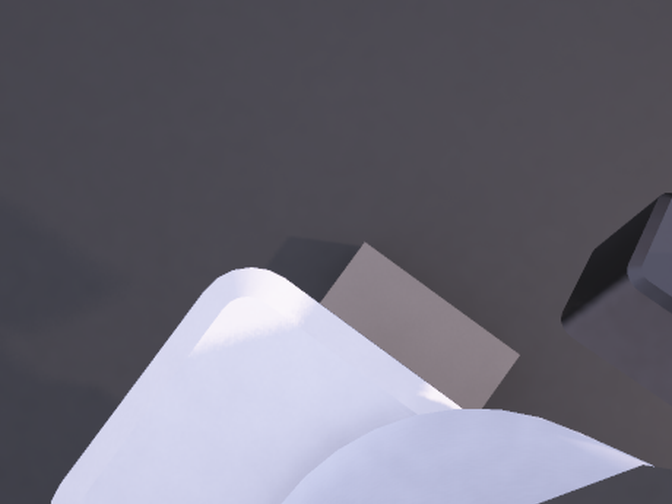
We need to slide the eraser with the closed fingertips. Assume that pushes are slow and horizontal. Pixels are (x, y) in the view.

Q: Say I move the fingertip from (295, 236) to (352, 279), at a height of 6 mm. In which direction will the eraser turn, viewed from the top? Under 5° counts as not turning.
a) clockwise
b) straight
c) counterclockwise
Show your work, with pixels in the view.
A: In the view, it goes mostly right.
The center of mass is at (417, 329).
The push's line passes through the center of mass.
Pushing right, through the center of mass, slides it with almost no turn.
Answer: b
